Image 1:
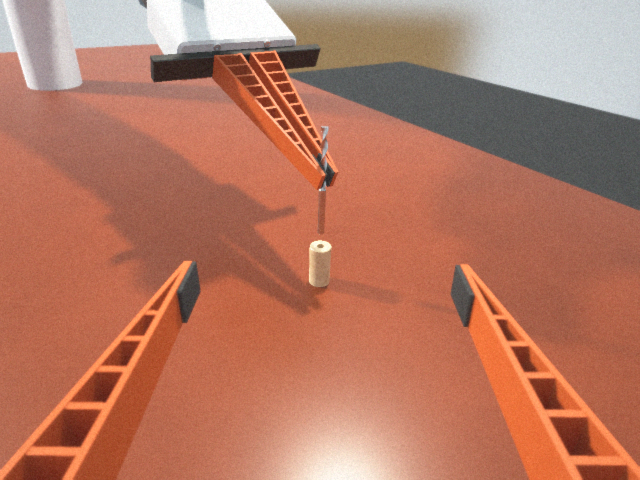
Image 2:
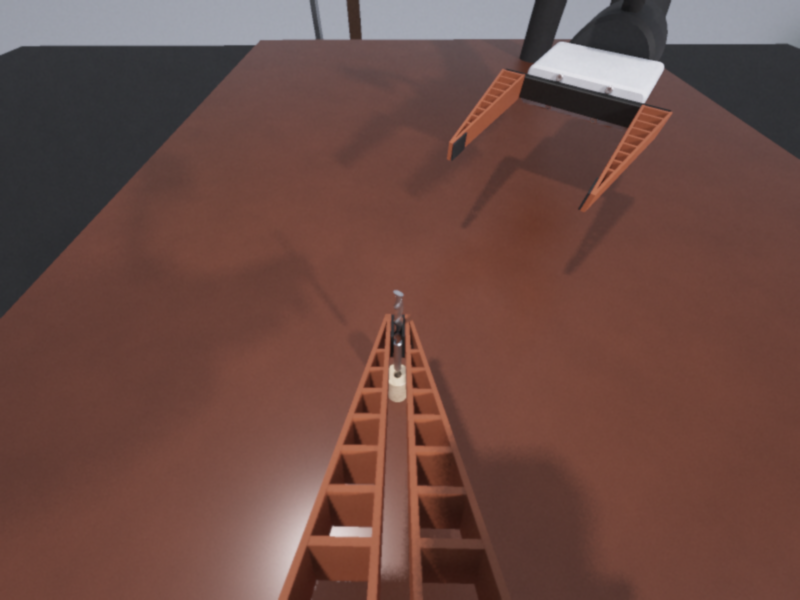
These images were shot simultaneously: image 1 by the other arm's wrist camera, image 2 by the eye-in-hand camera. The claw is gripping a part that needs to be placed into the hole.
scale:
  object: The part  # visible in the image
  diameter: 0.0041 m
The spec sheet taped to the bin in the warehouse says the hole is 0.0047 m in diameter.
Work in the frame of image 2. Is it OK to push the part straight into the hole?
Yes. It's lined up and straight, so push it straight in.
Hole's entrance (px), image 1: (320, 246)
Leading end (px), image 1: (320, 233)
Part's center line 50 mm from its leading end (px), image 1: (323, 151)
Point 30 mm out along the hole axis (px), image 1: (322, 200)
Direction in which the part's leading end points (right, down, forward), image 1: [-0.03, 0.85, 0.53]
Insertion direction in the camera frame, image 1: [-0.03, 0.85, 0.53]
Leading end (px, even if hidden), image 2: (397, 367)
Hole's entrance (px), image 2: (397, 374)
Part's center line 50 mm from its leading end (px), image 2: (398, 314)
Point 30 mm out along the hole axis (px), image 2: (397, 348)
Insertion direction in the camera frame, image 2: [0.01, 0.60, 0.80]
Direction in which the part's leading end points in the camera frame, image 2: [0.00, 0.60, 0.80]
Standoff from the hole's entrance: 9 mm
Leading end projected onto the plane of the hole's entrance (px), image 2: (397, 374)
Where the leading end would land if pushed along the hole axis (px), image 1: (320, 245)
